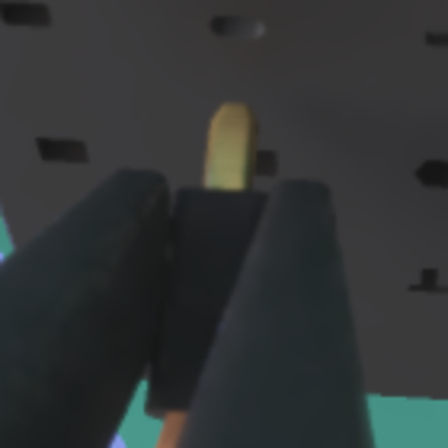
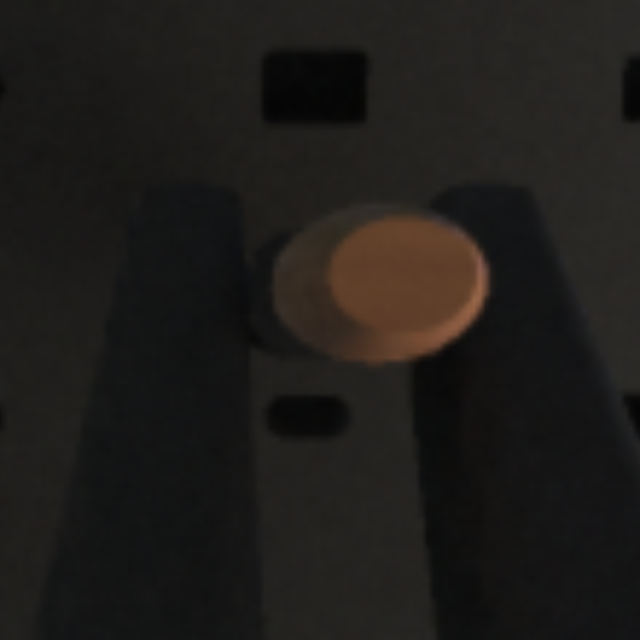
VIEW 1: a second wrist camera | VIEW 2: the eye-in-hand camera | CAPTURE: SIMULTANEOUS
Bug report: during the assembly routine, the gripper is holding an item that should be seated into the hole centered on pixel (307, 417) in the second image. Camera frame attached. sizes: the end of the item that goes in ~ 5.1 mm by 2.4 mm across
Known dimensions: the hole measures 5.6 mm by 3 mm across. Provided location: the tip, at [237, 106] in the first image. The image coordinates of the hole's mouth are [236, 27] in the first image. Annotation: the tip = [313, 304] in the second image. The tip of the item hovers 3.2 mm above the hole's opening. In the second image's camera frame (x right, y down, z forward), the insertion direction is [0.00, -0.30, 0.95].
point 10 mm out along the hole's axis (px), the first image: [219, 97]
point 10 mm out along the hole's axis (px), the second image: [318, 472]
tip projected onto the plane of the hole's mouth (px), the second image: [309, 289]
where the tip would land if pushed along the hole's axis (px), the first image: [242, 84]
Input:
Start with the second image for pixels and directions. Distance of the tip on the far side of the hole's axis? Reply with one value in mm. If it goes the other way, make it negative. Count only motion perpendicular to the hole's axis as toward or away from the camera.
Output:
-8.3
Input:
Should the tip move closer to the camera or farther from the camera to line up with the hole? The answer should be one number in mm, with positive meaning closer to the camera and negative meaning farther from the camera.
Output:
-8.3
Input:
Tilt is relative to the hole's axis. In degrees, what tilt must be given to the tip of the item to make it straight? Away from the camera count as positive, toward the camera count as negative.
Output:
-18°
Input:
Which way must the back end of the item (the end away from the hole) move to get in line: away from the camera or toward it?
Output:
Away from the camera
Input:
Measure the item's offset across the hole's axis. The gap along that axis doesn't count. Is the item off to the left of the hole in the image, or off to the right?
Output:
It's off to the right.
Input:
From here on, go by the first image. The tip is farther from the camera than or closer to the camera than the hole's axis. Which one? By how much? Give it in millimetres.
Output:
8.3 mm farther
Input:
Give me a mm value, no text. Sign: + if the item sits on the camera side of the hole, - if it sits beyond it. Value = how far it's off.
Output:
-8.3
